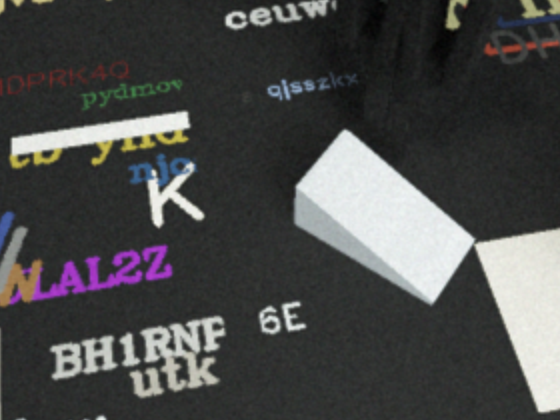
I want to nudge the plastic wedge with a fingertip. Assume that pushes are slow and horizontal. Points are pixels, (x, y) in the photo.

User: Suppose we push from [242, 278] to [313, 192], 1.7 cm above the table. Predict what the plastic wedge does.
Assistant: It slides, and turns clockwise by about 20° (seen from above).
